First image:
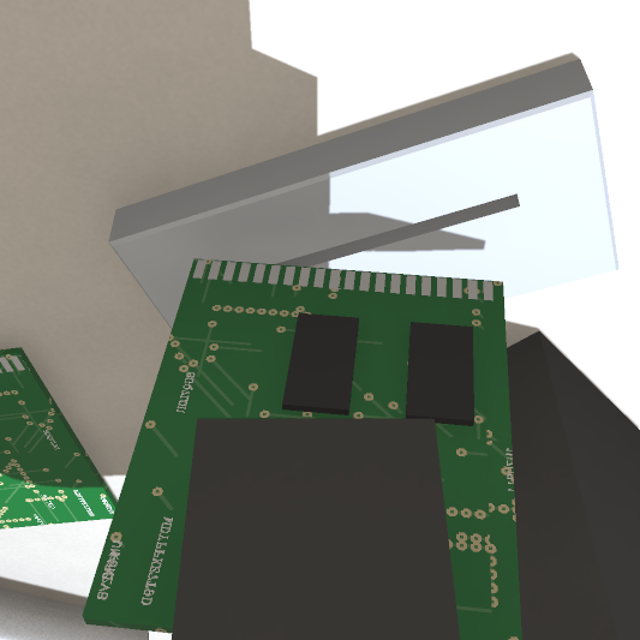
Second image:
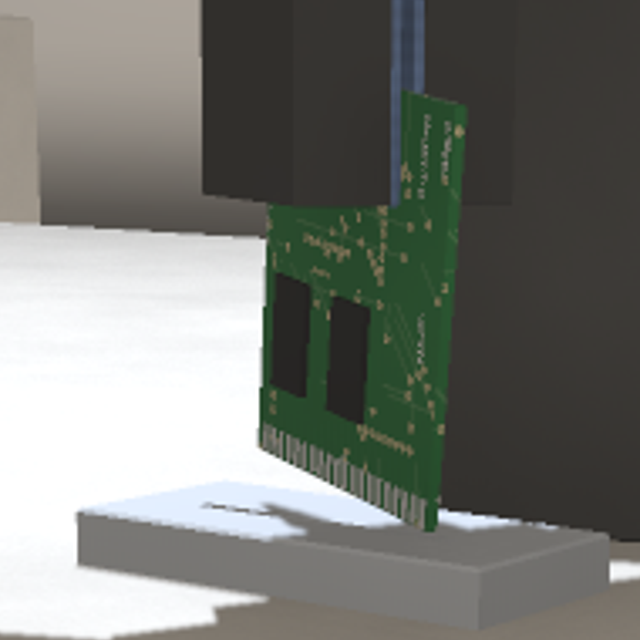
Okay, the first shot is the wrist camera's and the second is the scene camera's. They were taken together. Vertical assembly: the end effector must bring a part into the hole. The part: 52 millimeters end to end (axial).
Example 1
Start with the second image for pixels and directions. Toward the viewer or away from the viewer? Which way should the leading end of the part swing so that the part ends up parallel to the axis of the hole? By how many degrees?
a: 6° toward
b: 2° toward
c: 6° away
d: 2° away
a
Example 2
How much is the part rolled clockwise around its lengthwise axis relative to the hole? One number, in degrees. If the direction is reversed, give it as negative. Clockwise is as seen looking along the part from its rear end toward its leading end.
20
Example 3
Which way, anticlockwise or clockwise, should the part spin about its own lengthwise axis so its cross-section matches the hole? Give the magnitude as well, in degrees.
anticlockwise, 20°
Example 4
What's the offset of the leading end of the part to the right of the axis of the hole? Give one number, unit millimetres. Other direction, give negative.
2.3
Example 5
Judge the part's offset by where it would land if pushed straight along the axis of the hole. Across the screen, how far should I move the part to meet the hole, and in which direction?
2.3 mm to the left
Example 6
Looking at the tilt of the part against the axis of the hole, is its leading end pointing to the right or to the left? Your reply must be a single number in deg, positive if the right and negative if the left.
-3
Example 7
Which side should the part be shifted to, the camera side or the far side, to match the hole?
The far side, 1.9 mm.
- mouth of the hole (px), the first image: (366, 244)
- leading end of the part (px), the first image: (346, 273)
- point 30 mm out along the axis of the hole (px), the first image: (379, 417)
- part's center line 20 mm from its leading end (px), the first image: (331, 386)
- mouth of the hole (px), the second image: (325, 522)
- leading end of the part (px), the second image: (343, 488)
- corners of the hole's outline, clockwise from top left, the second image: (197, 505), (208, 503), (461, 540), (451, 542)
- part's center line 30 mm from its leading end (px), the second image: (356, 258)
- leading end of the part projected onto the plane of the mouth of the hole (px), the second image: (343, 525)
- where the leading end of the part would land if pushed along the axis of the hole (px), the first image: (345, 249)
